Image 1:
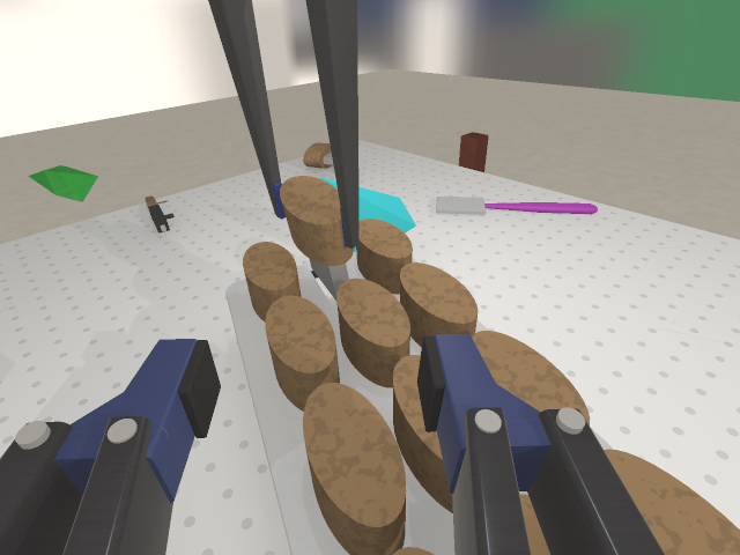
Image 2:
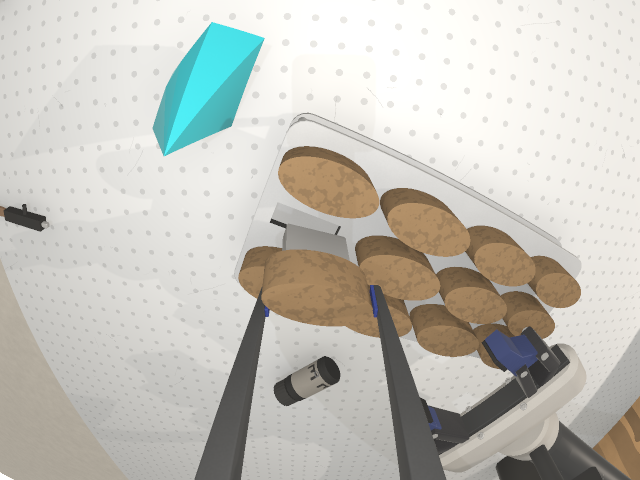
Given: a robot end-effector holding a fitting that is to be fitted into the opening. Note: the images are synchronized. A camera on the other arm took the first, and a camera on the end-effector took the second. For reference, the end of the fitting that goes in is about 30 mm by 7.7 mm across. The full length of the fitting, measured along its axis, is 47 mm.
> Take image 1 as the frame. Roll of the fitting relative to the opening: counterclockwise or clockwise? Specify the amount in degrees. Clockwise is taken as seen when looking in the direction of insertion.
Counterclockwise, 5 deg
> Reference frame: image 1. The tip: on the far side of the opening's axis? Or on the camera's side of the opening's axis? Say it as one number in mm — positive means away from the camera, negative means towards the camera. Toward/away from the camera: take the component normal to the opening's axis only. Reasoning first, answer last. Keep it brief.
Image 1: tip at (331, 282), opening at (331, 284)
Image 2: tip at (314, 236), opening at (305, 224)
Let g be the gap along the axis, d the offset away from image 1's camera, and s the offset to the right in image 1
s ≈ -0.2 mm
In image 1 it looks 1.2 mm out along the axis: 0.83 g + 0.55 d = 1.2
In image 2 it looks 4.8 mm across the axis (right is positive): -0.82 d + 0.57 s = 4.8
Solving: g = 5.4 mm, d = -6.0 mm
So: -6.0
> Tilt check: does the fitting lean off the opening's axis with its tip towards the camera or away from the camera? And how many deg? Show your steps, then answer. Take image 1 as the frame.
Tip at (331, 282)
30 mm back along its center line: (319, 231)
If it were straight, that would be at (325, 226)
The difference has a component of 3.9 px towards the camera
At about 1.01 px/mm, that's 3.9 / 1.01 = 3.9 mm
Its tail end leans asin(3.9 / 30) = 7° that way, so its tip points away from the camera
So: Away, 7 deg
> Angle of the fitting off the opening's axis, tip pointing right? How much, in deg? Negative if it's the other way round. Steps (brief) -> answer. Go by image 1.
Tip at (331, 282)
30 mm back along its center line: (319, 231)
If it were straight, that would be at (325, 226)
The difference has a component of 6.5 px left
At about 2.28 px/mm, that's 6.5 / 2.28 = 2.9 mm
Its tail end leans asin(2.9 / 30) = 6° that way, so its tip points right
So: 6
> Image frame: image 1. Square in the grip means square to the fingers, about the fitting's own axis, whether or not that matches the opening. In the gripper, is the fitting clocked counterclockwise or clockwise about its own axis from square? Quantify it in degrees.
Clockwise, 18 deg
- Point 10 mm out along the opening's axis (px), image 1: (330, 267)
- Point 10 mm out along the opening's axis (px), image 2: (304, 233)
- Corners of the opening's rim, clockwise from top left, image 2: (277, 202), (341, 226), (331, 245), (269, 222)
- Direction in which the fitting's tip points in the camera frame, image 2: [-0.05, -0.60, 0.80]
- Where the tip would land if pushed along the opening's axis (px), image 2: (314, 231)
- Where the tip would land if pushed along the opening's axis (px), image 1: (332, 291)
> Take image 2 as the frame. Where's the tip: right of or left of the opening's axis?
Right
